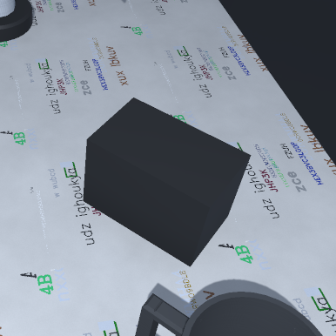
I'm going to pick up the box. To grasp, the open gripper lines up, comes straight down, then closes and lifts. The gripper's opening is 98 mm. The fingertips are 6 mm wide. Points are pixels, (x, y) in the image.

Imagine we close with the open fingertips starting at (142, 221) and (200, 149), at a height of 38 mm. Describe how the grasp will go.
It's held firmly, and lifts cleanly.
